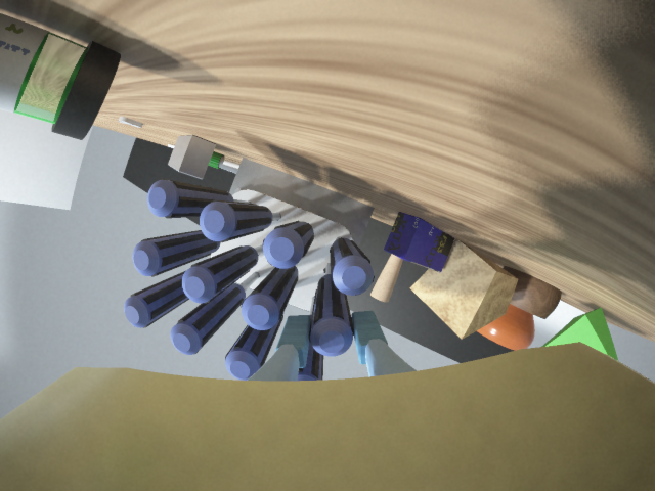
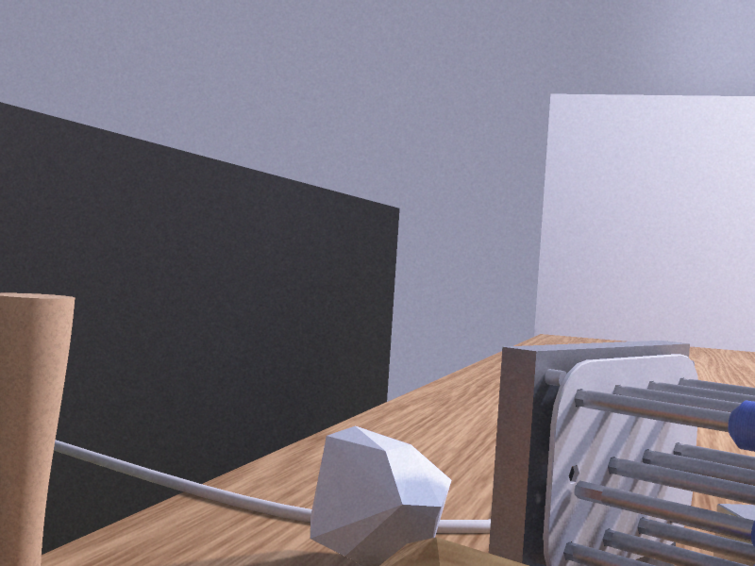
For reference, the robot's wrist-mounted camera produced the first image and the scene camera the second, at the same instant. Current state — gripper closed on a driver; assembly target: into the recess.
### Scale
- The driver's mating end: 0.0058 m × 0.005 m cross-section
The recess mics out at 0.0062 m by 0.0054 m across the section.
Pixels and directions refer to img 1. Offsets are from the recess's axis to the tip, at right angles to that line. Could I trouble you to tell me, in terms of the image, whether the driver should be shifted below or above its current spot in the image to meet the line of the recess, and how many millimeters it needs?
Below, 4.0 mm

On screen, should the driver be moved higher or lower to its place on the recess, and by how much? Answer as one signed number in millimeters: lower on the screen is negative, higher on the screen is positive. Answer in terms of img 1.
-4.0 mm

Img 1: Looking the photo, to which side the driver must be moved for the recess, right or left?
Left

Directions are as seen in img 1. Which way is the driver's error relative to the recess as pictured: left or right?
Right

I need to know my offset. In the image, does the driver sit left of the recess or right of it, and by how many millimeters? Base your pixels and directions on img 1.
Right of it, 1.8 mm
